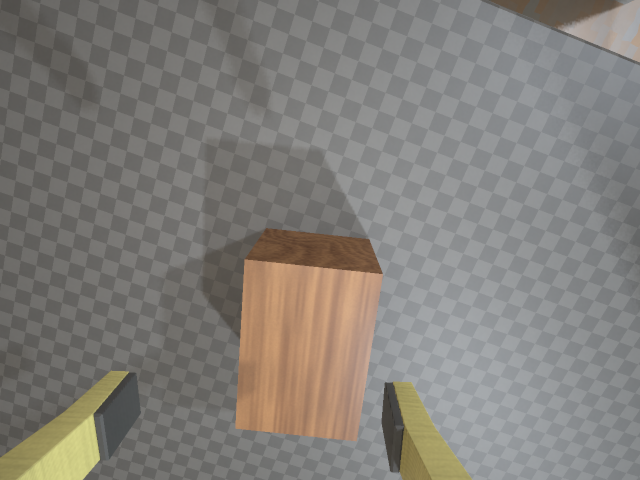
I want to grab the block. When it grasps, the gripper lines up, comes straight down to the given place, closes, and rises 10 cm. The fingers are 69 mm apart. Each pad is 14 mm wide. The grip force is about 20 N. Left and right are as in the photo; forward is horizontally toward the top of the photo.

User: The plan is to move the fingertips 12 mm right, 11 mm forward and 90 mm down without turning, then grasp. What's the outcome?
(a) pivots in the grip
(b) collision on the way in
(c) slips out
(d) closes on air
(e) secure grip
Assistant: e
